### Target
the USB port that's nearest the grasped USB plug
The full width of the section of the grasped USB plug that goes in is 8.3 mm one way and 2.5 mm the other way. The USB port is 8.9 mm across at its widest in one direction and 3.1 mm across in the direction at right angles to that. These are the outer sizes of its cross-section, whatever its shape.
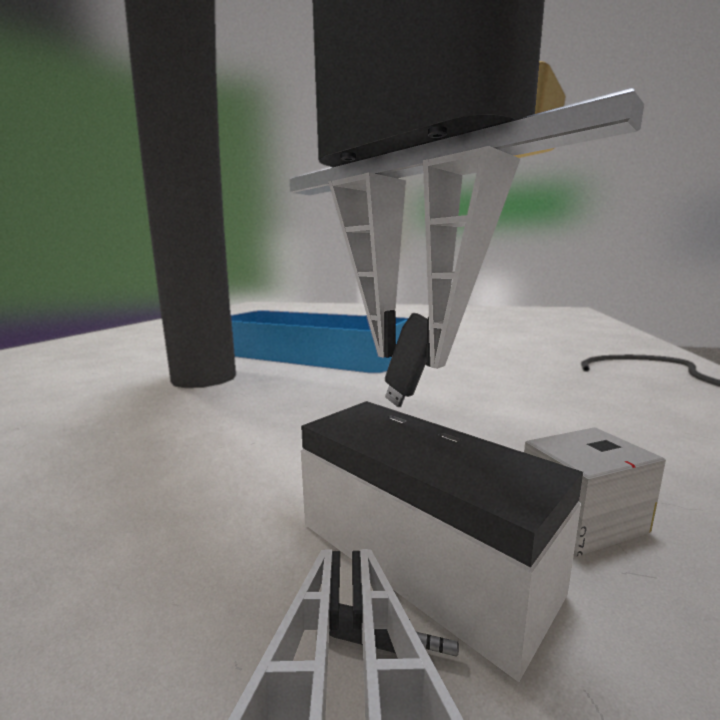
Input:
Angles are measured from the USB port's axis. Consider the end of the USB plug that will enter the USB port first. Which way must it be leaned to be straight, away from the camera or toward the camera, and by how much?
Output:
Toward the camera, 13°
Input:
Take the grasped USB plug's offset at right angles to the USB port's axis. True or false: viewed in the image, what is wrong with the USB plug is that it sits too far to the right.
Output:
False
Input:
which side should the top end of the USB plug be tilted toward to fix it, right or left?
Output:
left
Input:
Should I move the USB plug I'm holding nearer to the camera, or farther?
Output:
I should move it farther.
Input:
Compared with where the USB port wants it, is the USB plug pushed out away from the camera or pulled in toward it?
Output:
Pulled in
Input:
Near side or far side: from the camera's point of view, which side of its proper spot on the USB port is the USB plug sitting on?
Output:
Near side
